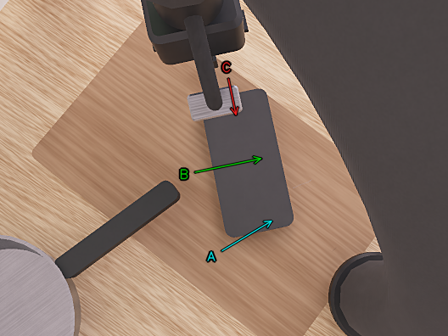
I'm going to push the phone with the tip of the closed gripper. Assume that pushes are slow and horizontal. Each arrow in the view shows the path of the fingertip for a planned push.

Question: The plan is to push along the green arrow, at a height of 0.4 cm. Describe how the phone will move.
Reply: It slides along with almost no turn.

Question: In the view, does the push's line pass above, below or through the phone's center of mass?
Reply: Through it

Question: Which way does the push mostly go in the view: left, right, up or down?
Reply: right
